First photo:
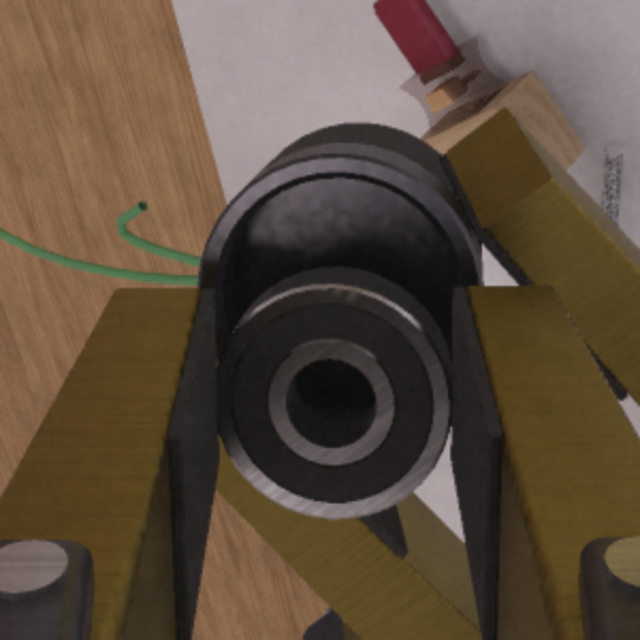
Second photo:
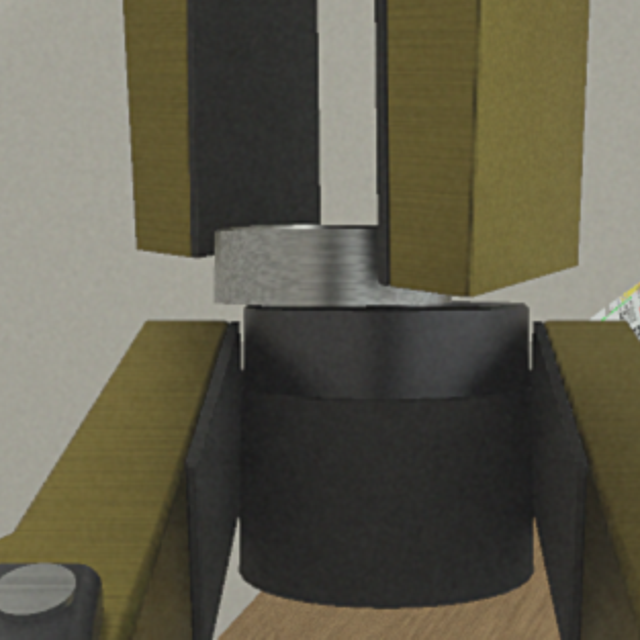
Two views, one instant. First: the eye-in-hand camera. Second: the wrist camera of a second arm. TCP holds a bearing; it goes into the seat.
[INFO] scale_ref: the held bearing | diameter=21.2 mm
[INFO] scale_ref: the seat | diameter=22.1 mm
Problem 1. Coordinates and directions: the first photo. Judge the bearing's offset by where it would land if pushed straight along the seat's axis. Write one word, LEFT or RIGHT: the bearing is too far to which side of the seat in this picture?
RIGHT
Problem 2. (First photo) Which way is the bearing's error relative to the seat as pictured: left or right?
Right
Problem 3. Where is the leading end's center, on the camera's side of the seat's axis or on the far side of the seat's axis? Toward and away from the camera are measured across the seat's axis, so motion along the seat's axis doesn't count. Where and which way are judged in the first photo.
far side
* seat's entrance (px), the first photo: (338, 297)
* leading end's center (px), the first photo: (338, 379)
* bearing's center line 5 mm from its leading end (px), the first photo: (332, 397)
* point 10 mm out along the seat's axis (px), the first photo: (326, 328)
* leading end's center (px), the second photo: (333, 302)
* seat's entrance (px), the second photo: (386, 303)
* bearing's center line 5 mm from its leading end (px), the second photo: (333, 245)
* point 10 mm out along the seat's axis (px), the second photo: (386, 197)
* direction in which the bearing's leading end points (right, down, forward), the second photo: [0.00, 0.99, -0.15]
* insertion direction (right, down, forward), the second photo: [0.00, 0.99, -0.16]
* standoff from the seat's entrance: 0.2 mm
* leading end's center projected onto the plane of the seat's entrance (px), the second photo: (333, 304)
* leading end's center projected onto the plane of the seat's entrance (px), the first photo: (338, 378)
